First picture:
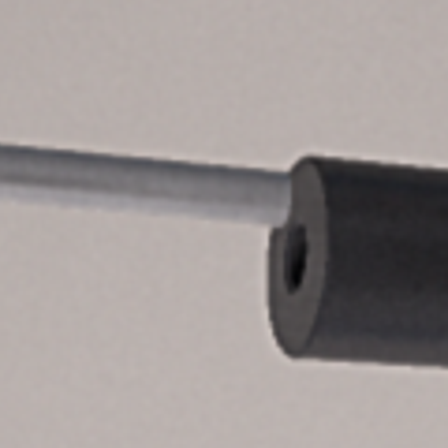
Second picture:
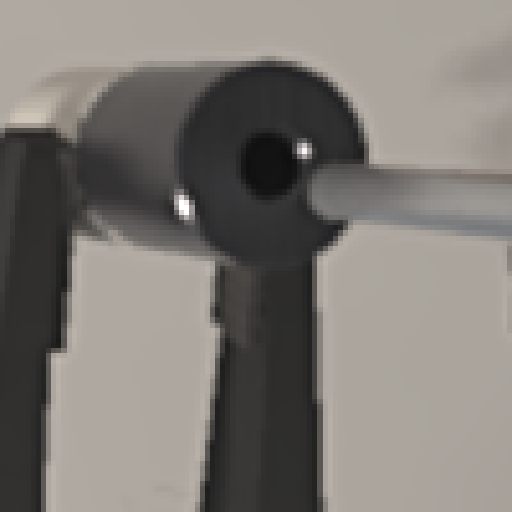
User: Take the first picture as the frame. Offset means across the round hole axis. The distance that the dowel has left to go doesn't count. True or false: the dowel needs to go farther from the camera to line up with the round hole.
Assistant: True

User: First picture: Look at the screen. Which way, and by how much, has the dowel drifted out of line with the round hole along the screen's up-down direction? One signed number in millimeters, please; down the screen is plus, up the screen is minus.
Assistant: -4.7 mm

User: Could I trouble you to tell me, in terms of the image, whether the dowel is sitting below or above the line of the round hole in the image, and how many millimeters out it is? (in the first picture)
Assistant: Above, 4.7 mm
